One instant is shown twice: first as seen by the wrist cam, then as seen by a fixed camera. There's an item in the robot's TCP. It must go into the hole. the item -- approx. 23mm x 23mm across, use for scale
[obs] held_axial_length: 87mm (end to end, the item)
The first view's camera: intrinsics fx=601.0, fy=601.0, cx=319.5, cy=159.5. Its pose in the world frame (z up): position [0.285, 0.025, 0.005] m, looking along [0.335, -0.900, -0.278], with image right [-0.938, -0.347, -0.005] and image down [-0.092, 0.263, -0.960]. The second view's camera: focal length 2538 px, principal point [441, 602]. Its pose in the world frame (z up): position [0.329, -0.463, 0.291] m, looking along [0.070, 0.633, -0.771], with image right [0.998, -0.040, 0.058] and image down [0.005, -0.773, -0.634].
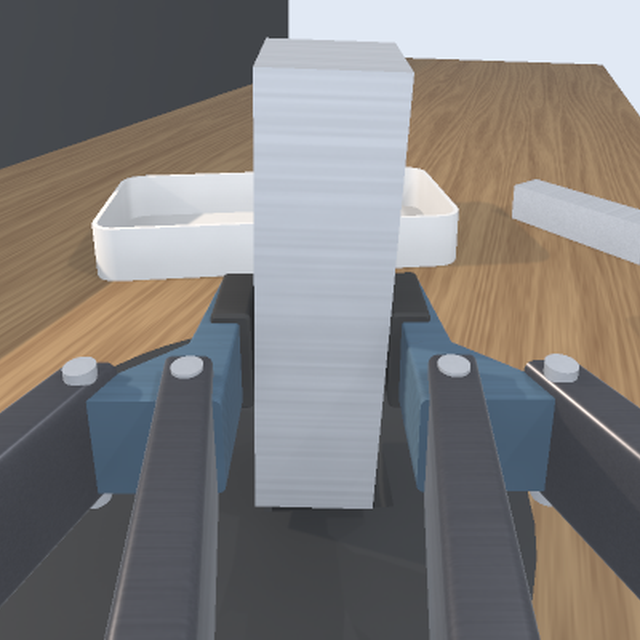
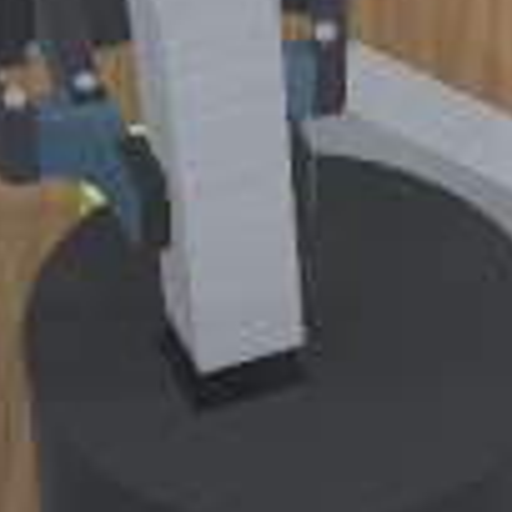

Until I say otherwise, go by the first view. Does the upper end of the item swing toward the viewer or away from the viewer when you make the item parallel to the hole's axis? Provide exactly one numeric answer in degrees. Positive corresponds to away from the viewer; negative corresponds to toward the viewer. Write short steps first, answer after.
If it were straight, the item would be seen about 47° from end-on
It's seen about 42° from end-on
Its upper end leans 47 - 42 = 5° toward the viewer, so its bottom points away from the viewer
So: +5
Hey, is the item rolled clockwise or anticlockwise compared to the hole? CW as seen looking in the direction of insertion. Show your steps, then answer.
Across its bottom, its midline runs from [260, 457] to [368, 460]
Matched to the hole, that would run from [260, 459] to [367, 458]
So it's rolled about 2° clockwise
So: Clockwise
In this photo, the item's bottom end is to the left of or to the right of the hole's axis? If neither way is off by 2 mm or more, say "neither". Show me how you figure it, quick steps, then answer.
Bottom at [314, 458], hole at [325, 460]
Gap along the axis ≈ 4.3 mm
Pushed straight in, it lands at [314, 475]
Its miss has a component of 11.5 px to the left
Scale that way ≈ 4.57 px/mm
Offset = 11.5 / 4.57 = 2.5 mm
So: Left
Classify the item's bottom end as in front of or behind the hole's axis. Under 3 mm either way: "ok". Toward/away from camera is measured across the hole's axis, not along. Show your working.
The first view: bottom at [314, 458], hole at [325, 460]
The second view: bottom at [234, 326], hole at [230, 356]
Let g be the gap along the axis, d the offset away from the first view's camera, and s the offset to the right in the first view
s ≈ -2.5 mm
In the first view it looks 0.2 mm out along the axis: 0.73 g + 0.68 d + 0.01 s = 0.2
In the second view it looks 6.5 mm out along the axis: 0.71 g - 0.67 d - 0.24 s = 6.5
Solving: g = 4.3 mm, d = -4.3 mm
So: In front
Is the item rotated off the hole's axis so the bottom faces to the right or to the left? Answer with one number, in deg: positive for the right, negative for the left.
-2
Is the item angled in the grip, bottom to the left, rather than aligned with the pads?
Yes
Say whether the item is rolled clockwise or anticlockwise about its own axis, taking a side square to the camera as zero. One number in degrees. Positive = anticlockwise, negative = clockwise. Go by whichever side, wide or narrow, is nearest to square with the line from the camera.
+2
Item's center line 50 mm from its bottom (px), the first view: [323, 254]
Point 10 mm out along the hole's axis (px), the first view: [325, 422]
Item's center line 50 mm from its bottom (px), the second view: [215, 133]
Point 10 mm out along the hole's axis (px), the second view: [229, 323]
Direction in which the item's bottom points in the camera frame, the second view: [0.02, 0.69, 0.72]
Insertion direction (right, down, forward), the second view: [-0.06, 0.63, 0.77]
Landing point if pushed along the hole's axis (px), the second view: [234, 340]
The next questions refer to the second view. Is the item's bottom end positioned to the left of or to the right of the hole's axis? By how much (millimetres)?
Right, 0.9 mm
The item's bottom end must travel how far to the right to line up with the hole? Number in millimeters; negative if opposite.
-0.9
